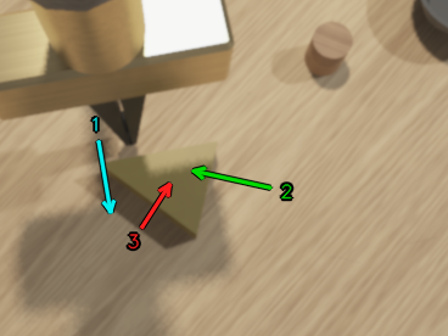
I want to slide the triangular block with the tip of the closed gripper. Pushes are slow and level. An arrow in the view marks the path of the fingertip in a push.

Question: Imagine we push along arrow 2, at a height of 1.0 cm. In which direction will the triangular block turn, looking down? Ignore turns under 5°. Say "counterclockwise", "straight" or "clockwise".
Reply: counterclockwise

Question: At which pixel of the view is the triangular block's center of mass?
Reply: (171, 183)

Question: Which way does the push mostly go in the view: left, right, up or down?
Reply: left

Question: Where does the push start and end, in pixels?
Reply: From (269, 187) to (193, 170)
